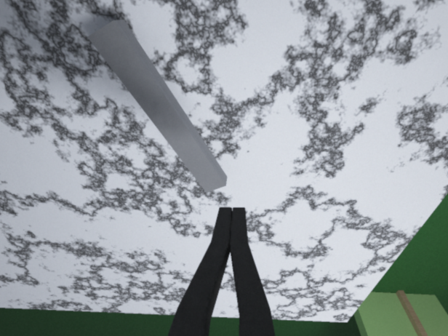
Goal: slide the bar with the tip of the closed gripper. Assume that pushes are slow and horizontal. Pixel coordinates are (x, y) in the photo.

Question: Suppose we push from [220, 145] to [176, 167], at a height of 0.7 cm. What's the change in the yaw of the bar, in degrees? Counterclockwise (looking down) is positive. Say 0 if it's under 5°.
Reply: -30
